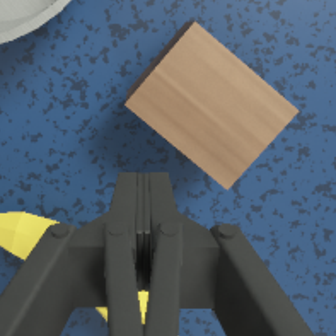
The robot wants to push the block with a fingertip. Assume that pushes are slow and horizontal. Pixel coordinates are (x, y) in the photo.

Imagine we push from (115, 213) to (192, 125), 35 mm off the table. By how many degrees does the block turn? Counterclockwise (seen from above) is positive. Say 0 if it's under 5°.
0
